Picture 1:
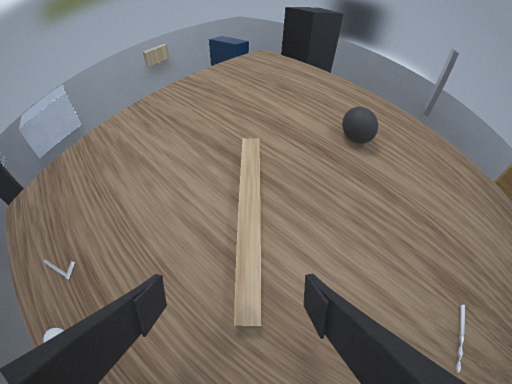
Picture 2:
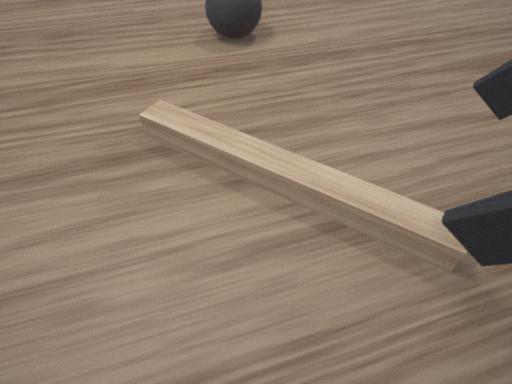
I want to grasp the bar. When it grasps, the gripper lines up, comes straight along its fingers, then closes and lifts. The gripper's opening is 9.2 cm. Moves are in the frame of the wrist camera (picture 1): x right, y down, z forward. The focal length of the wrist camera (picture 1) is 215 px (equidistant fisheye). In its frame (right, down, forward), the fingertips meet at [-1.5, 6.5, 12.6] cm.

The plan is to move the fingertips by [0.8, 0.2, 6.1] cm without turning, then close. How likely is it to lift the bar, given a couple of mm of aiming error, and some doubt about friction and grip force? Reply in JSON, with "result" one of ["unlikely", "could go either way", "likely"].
{"result": "could go either way"}
